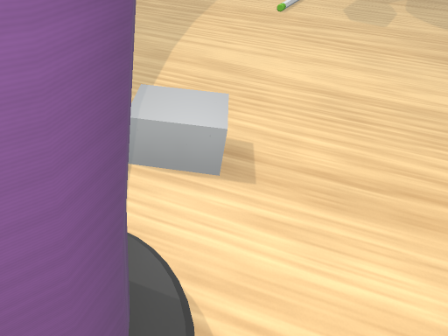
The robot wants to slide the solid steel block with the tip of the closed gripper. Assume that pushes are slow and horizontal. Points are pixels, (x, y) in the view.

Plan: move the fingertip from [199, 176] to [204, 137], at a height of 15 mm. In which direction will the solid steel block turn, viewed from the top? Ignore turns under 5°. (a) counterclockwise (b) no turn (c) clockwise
a
